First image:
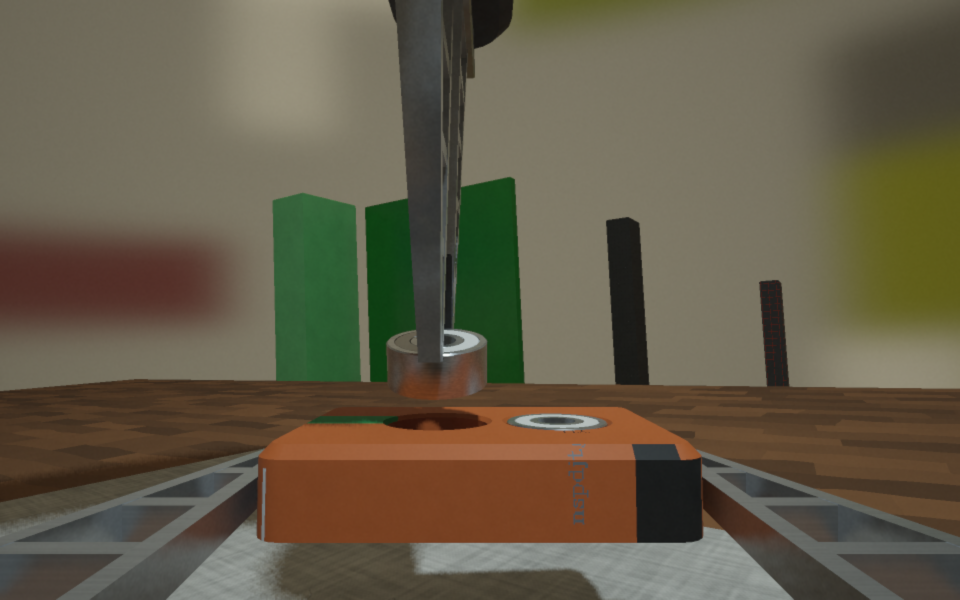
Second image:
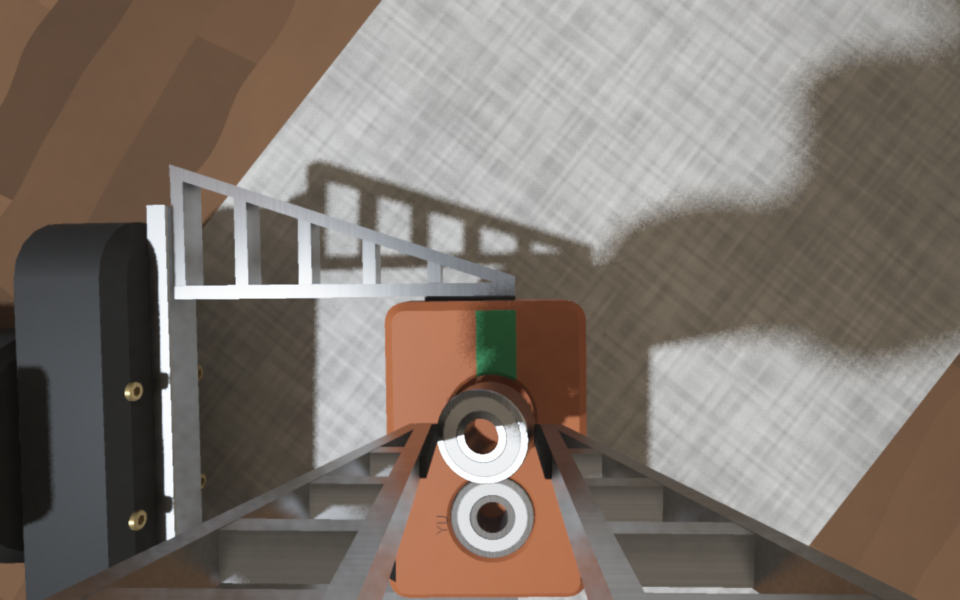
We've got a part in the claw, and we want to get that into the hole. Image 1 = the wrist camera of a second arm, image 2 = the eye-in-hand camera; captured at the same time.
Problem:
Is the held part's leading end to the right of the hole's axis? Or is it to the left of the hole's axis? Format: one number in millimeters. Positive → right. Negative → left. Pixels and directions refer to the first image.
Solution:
-0.1

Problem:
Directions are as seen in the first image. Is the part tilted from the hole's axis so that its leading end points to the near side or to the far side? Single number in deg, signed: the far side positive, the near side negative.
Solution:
15

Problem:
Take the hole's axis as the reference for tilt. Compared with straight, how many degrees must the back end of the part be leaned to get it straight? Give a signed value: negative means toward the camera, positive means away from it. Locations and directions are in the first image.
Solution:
+15°
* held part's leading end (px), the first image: (437, 381)
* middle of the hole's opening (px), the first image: (437, 420)
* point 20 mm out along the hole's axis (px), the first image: (438, 329)
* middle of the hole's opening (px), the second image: (491, 417)
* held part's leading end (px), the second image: (491, 426)
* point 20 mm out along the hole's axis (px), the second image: (492, 439)
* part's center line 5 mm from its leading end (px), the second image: (486, 431)
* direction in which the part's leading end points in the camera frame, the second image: [0.26, -0.04, 0.96]
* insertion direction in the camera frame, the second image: [0.01, -0.03, 1.00]
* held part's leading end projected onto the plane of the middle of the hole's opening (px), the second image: (491, 417)
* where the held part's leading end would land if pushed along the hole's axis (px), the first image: (437, 420)
